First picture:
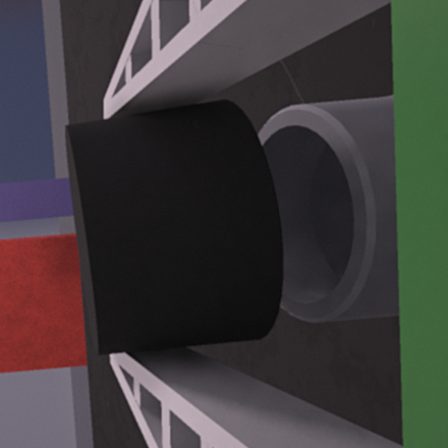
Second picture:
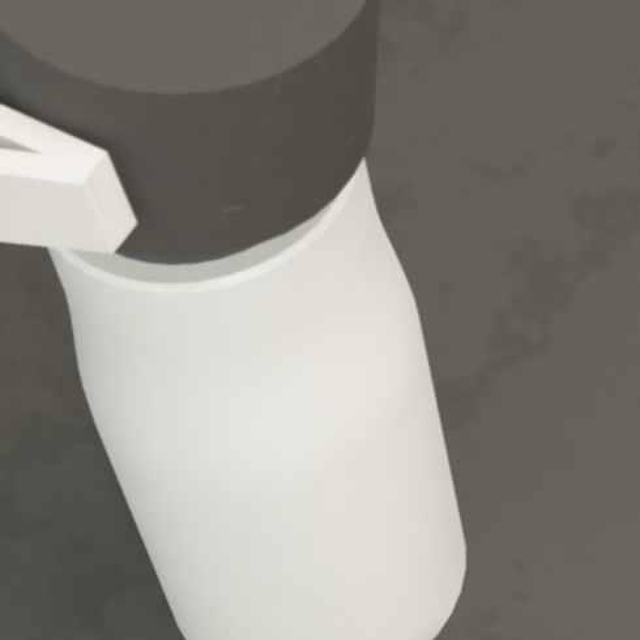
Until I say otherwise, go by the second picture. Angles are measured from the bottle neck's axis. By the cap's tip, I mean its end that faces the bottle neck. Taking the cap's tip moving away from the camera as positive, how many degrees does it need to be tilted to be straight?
-5°
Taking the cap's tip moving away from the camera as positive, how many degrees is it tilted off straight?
5°
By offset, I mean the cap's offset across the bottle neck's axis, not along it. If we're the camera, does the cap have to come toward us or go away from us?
away from us
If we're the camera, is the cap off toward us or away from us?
toward us
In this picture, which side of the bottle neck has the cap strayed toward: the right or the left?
It has strayed toward the right.
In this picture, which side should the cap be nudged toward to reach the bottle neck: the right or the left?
It should be nudged toward the left.
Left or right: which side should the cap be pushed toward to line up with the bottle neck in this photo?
left
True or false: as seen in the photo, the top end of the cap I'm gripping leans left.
False
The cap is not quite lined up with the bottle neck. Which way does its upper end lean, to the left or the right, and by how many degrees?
To the right, 9°
